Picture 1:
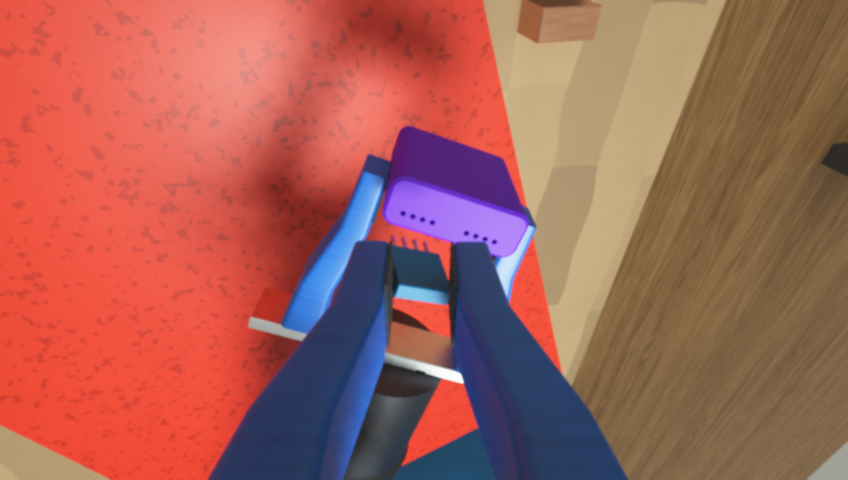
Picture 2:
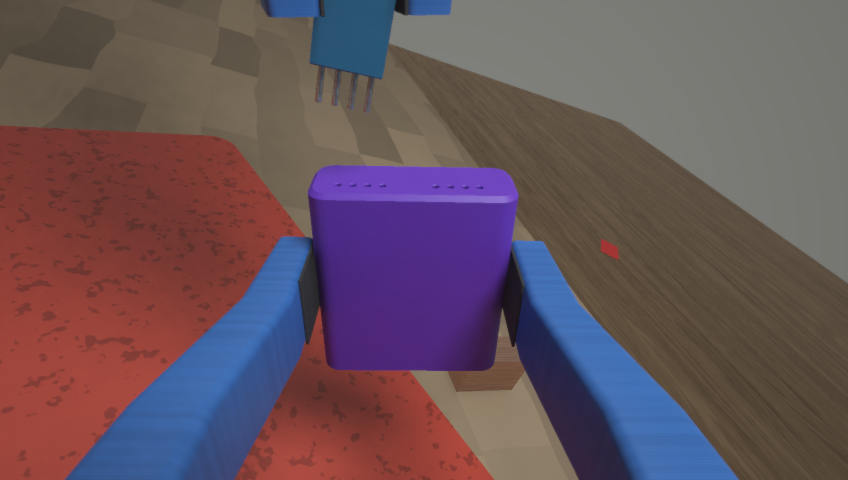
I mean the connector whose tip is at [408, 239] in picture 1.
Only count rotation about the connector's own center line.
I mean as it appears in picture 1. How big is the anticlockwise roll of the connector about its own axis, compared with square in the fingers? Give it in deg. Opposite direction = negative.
-19
